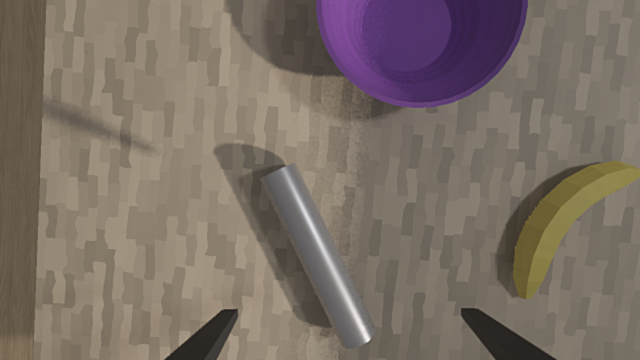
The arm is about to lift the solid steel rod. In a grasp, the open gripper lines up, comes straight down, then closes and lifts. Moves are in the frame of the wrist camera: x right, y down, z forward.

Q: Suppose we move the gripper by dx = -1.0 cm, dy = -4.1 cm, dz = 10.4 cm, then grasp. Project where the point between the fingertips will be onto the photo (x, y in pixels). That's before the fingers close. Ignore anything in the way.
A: (323, 204)

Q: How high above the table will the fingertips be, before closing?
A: 0.8 cm

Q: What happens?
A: It swings in the fingers, since they grip too far from its center of mass.

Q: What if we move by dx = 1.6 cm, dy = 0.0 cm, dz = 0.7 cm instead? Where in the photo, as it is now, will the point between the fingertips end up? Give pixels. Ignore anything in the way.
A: (381, 306)

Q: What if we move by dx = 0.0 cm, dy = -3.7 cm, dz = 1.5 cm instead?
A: (346, 226)

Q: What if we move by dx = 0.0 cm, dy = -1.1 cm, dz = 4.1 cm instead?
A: (342, 264)

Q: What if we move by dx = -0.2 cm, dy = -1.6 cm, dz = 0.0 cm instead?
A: (345, 277)

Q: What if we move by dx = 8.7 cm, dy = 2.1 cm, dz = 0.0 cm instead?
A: (541, 357)

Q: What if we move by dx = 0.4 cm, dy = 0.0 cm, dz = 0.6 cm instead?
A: (356, 306)

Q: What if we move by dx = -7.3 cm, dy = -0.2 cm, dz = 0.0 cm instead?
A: (187, 307)
